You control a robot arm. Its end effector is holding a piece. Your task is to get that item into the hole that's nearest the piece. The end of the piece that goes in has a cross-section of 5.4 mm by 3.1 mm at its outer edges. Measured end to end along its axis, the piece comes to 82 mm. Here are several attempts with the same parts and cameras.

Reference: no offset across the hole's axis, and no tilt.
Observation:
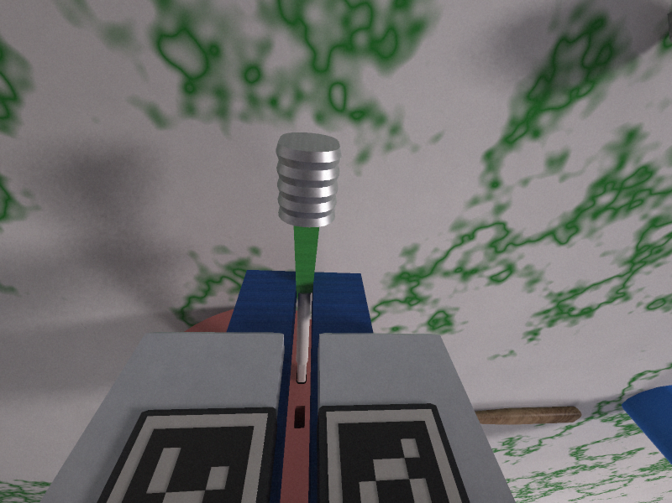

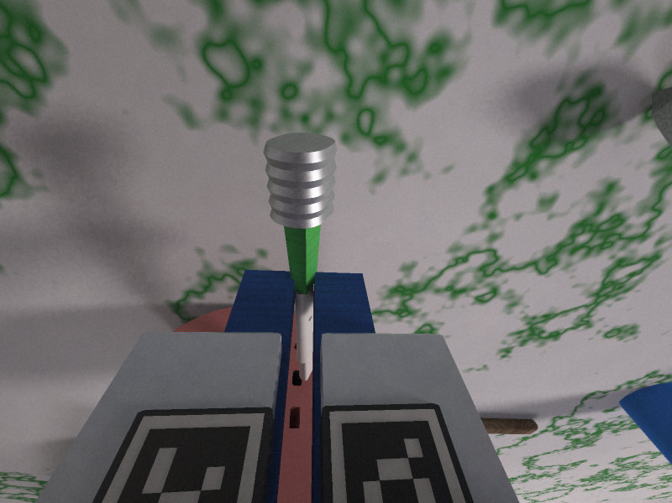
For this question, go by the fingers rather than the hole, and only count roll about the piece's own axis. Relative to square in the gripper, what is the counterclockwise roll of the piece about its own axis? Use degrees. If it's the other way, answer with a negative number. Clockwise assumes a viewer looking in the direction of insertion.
-26.6

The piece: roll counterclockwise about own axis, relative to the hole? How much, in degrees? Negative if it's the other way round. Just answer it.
-26.6

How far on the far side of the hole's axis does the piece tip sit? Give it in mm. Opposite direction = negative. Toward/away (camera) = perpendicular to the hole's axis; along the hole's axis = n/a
-0.3

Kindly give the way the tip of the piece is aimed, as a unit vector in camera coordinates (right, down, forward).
[-0.06, 0.80, 0.60]

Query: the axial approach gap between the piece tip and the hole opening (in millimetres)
5.2 mm

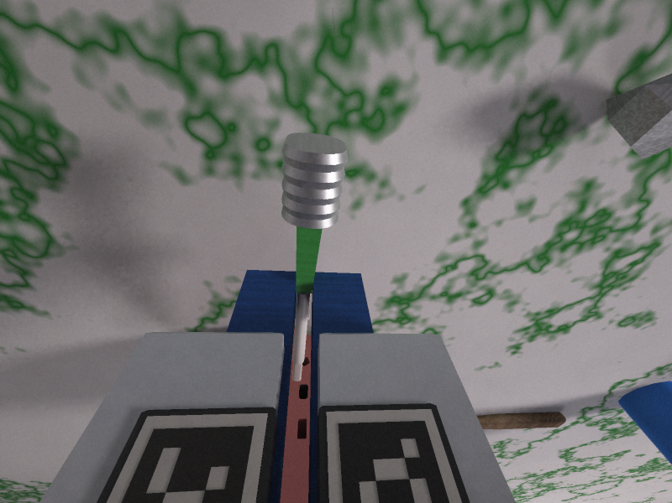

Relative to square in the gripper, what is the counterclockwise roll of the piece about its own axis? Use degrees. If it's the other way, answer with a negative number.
0.0

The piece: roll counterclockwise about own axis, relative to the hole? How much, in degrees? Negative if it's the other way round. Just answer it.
0.0

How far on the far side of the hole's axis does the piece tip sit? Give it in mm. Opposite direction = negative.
-2.5

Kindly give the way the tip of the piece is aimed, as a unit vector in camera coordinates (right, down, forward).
[-0.13, 0.80, 0.59]

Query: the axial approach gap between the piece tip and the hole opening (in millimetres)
18.7 mm

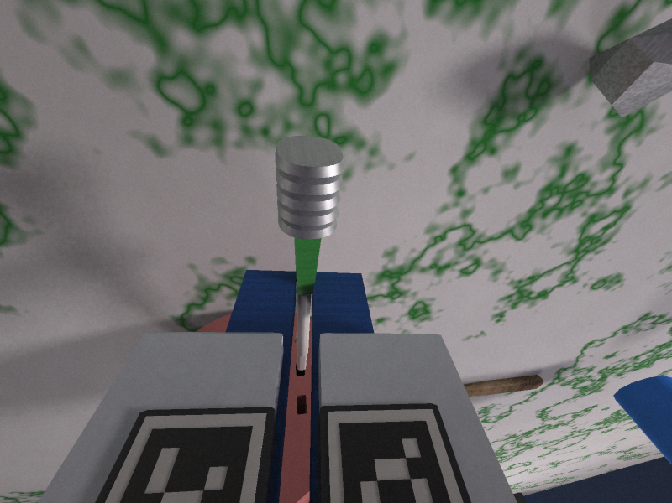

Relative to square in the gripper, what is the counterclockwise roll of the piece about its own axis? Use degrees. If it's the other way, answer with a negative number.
7.3

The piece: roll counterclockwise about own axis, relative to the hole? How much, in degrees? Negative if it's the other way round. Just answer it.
2.3

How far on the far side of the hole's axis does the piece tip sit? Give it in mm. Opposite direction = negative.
-3.1

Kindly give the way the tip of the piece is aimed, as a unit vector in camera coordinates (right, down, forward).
[-0.11, 0.74, 0.67]

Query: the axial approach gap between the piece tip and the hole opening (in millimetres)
10.4 mm
